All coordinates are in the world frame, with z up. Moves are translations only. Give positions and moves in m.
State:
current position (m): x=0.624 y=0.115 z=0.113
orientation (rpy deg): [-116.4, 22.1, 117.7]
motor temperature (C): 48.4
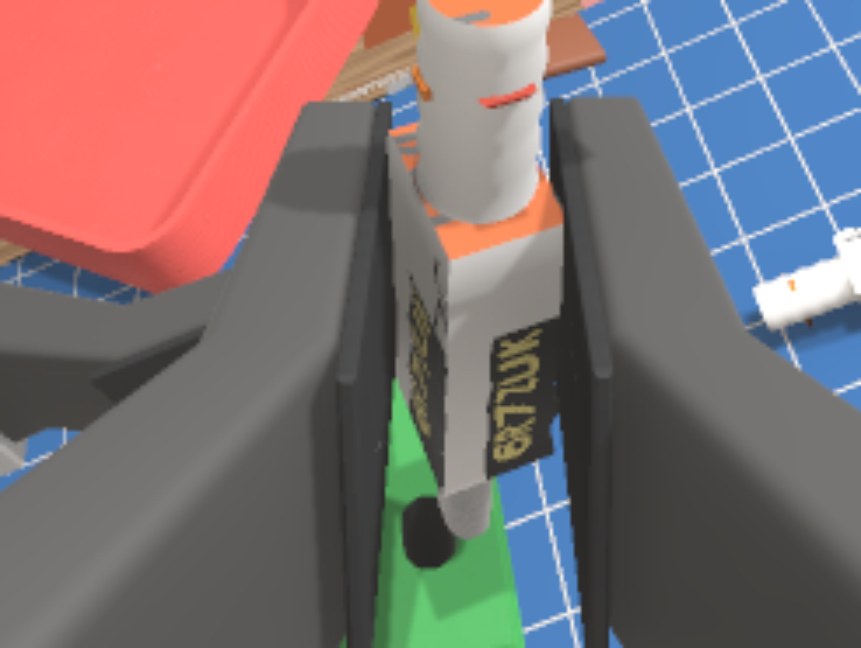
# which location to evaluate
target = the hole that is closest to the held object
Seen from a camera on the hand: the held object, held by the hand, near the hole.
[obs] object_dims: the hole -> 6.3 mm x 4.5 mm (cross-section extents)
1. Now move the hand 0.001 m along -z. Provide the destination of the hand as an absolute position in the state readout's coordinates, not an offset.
x=0.624 y=0.115 z=0.112
